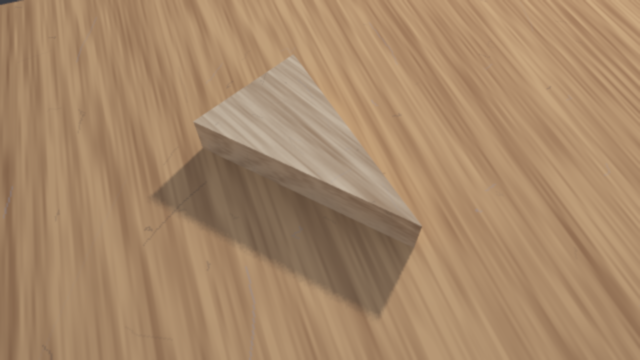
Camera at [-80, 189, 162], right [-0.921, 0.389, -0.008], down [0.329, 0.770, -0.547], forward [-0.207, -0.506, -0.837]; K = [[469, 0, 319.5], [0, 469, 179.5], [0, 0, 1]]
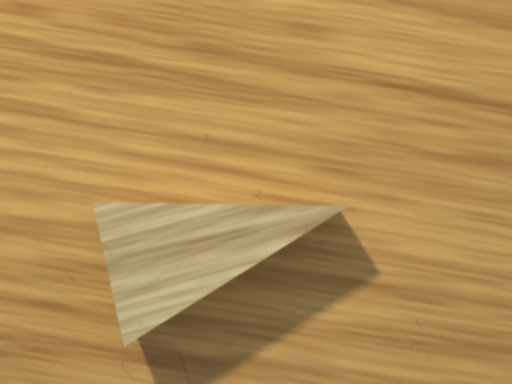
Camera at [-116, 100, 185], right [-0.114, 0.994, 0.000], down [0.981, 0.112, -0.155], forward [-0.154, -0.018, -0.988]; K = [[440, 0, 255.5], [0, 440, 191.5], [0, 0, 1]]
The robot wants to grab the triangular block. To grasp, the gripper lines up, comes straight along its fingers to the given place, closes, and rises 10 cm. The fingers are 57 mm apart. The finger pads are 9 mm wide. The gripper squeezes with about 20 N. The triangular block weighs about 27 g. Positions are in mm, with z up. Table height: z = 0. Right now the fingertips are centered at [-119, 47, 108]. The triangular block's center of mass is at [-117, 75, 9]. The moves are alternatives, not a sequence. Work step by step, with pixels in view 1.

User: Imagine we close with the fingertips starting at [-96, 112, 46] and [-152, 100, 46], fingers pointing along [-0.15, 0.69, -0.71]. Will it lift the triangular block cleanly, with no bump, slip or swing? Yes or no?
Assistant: Open fingertips: [272, 176] and [417, 94]
Their height above the table: 46 mm
Way in: clear.
Between the pads: nothing. They close 36 mm to the side of it.
Answer: No

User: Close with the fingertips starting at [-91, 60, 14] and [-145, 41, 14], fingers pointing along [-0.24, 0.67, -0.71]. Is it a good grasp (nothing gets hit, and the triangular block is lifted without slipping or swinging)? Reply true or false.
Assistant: Open fingertips: [225, 125] and [327, 58]
Their height above the table: 14 mm
Way in: a finger hits the triangular block at [211, 110].
Answer: false

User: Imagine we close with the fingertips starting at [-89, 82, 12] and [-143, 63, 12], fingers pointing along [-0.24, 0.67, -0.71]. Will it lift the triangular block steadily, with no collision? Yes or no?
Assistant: Open fingertips: [236, 171] and [342, 96]
Their height above the table: 12 mm
Way in: clear.
The fingers overlap it by 12 mm from their tips.
Width at the pads: 44 mm
Once gripped, the pads press on it about 20° from head-on.
Weight: about 27 g
Center of mass: [298, 140]
The pads can hold that.
Answer: Yes
